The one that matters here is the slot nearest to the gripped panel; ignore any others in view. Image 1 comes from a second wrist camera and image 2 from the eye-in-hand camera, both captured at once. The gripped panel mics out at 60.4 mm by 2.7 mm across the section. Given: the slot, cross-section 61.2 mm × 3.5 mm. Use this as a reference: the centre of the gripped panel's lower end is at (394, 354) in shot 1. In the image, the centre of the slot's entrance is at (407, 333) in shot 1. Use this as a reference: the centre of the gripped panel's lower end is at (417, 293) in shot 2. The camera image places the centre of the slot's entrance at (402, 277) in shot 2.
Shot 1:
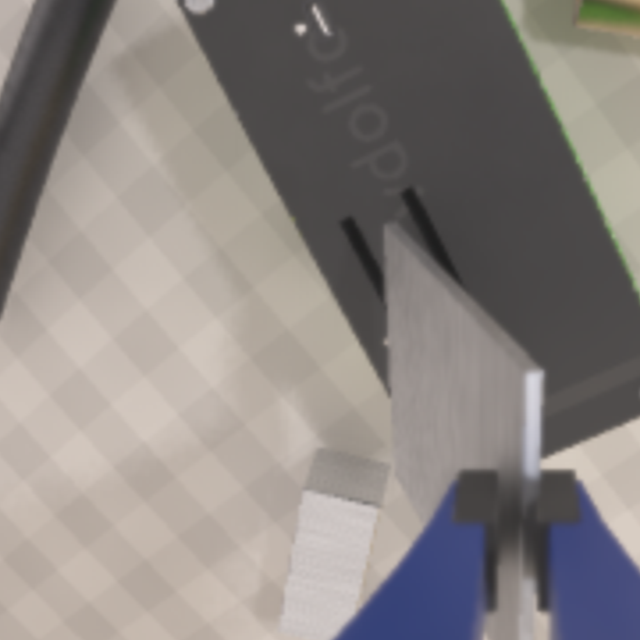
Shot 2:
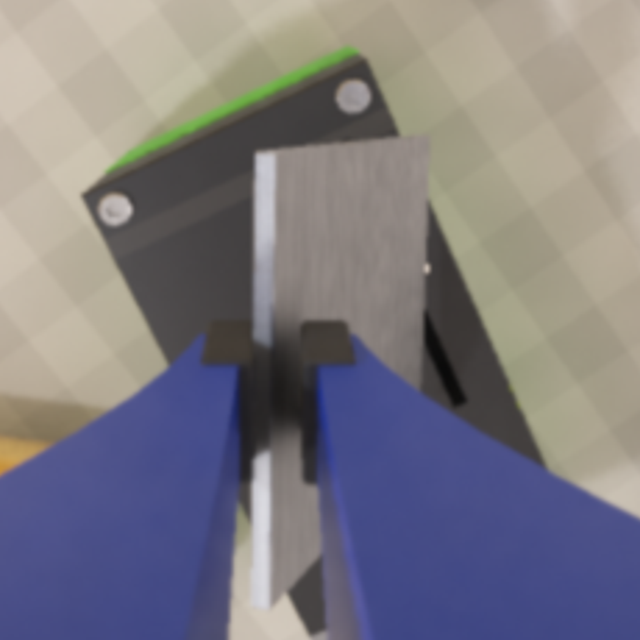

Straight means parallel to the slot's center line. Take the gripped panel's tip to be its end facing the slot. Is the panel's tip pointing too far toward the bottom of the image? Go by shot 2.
Yes
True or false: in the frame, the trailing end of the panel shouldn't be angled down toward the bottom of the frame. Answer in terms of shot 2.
False
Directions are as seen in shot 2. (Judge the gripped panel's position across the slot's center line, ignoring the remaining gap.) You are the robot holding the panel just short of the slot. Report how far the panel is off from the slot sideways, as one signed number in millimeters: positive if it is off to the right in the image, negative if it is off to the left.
+1.5 mm
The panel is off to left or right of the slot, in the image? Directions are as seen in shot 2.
Right
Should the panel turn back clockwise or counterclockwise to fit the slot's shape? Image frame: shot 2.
counterclockwise
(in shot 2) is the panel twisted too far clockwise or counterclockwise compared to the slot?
clockwise
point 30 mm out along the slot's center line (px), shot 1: (393, 381)
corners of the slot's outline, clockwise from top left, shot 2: (333, 145), (348, 138), (468, 402), (453, 408)
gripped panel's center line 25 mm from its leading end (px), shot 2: (381, 316)
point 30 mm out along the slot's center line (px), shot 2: (419, 315)
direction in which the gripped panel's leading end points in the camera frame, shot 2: [0.37, -0.17, 0.92]
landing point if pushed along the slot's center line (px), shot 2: (410, 277)
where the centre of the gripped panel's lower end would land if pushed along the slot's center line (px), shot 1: (400, 334)
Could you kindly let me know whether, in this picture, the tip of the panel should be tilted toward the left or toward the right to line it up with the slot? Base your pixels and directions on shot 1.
The tip should be tilted toward the right.
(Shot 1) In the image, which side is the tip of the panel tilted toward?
Left
